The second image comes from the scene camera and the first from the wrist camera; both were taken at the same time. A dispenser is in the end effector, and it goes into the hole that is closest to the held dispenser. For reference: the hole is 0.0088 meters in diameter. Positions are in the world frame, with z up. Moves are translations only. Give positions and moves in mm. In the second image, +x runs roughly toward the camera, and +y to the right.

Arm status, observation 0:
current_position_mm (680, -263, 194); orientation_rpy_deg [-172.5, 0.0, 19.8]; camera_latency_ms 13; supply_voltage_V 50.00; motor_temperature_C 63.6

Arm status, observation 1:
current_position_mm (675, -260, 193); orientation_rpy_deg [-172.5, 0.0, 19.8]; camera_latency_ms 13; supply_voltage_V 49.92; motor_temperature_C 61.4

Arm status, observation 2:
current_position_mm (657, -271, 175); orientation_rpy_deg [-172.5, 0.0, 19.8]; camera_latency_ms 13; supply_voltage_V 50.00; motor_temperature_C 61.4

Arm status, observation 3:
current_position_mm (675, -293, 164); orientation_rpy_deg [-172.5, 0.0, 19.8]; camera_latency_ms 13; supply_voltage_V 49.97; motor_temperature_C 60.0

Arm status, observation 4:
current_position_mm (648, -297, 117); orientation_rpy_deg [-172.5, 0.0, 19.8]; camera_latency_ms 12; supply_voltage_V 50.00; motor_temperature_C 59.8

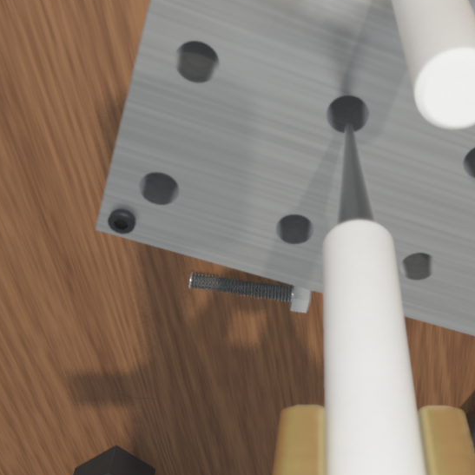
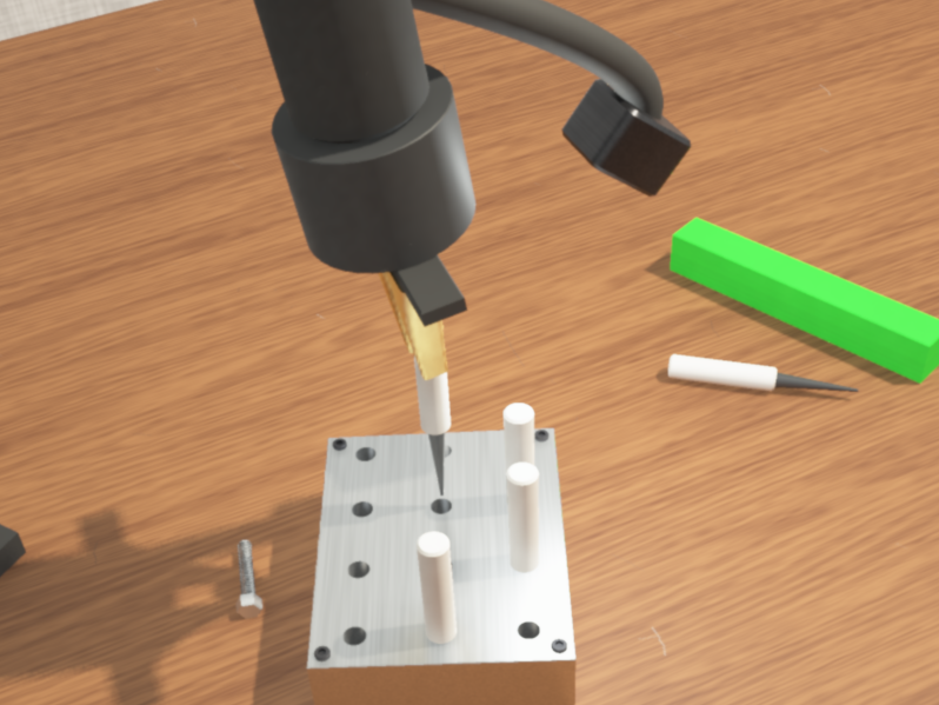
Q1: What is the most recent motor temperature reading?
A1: 59.8 C
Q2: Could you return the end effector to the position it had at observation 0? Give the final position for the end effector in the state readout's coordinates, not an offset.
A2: (680, -263, 194)
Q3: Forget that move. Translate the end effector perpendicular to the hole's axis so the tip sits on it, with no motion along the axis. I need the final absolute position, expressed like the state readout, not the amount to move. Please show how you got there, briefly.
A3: Now at (648, -297, 117)
Move by (0, -1, 0)
x: 648 + 0 = 648
y: -297 - 1 = -298
z: 117 + 0 = 117
=> (648, -298, 117)
